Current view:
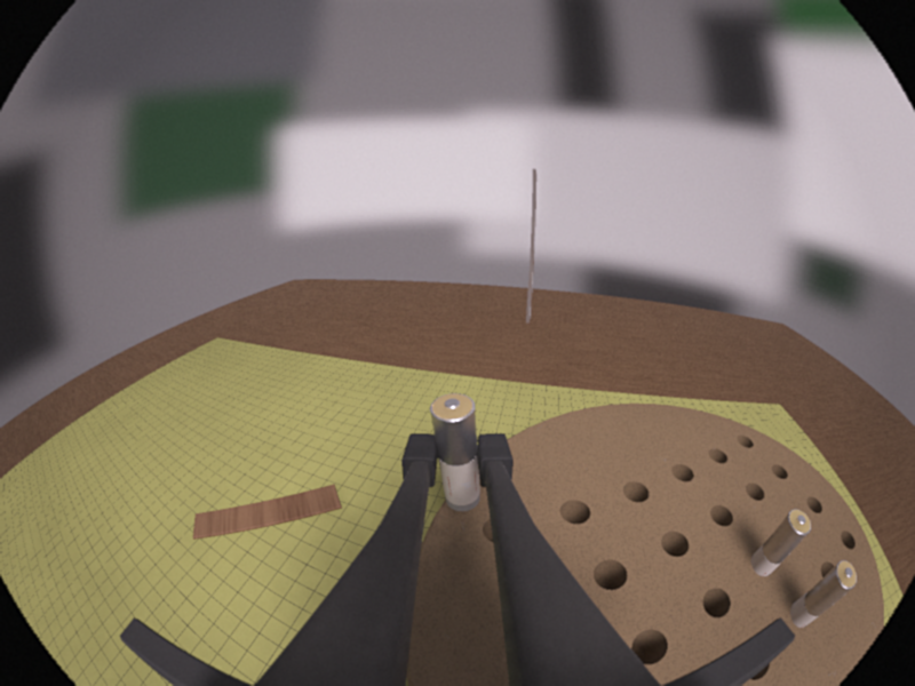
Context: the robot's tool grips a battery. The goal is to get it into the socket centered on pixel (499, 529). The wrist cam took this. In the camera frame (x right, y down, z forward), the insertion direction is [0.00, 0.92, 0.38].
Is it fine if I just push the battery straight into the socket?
No. Swing the battery's upper end 4.0 deg right and 4.4 deg farther from the camera, pivoting on its tip. Shift the battery 16.6 mm right and 7.2 mm closer to the camera. Then slide it straight in.
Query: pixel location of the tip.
x=462, y=498
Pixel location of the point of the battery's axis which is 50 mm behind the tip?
x=452, y=405
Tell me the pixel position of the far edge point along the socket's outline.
x=500, y=516
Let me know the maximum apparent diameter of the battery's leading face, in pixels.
34 px
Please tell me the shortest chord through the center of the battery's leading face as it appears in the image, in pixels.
27 px
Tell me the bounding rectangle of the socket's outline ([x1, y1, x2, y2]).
[482, 516, 517, 543]
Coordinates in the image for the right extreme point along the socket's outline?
x=517, y=530
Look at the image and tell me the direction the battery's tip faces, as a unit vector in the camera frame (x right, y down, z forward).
[0.08, 0.89, 0.45]
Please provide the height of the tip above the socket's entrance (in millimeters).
11.7 mm
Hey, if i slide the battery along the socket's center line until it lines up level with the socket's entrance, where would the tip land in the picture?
x=462, y=514
